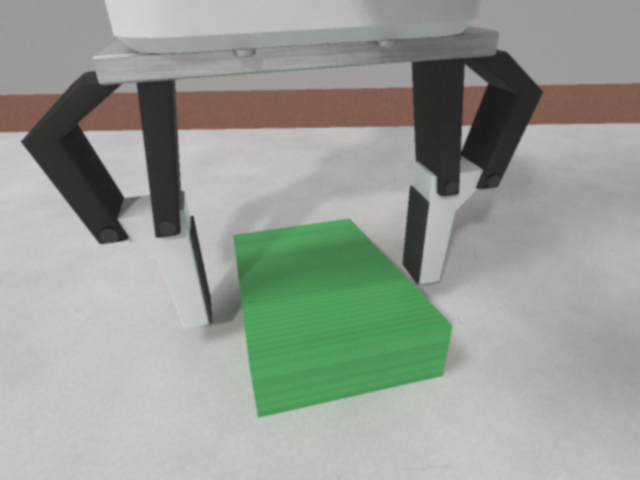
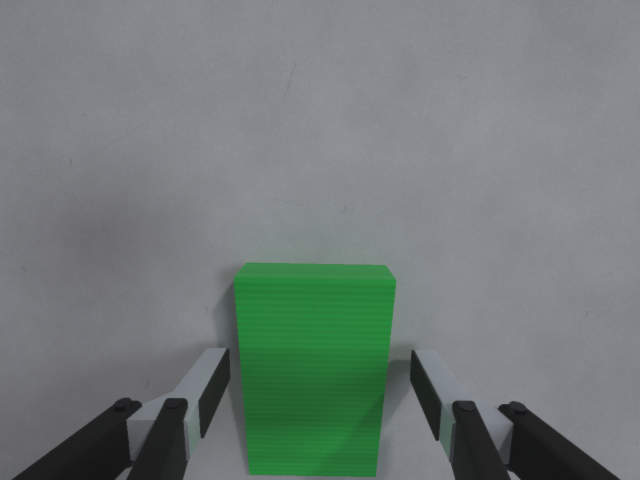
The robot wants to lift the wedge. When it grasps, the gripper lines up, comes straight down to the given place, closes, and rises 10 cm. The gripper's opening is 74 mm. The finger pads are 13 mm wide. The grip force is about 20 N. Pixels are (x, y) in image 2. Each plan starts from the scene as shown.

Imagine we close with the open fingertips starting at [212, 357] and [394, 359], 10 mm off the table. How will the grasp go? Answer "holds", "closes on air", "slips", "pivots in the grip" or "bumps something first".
holds

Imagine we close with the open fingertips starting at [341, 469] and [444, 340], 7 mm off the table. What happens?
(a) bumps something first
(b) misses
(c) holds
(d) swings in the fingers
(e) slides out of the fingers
e

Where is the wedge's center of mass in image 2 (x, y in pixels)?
[314, 355]

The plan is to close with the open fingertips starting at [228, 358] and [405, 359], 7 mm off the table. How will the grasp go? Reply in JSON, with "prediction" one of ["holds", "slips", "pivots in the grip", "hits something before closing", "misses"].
{"prediction": "holds"}

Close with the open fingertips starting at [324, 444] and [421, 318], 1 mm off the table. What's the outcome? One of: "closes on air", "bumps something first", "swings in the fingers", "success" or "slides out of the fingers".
bumps something first

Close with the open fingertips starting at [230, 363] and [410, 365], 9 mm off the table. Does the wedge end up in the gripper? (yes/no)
yes
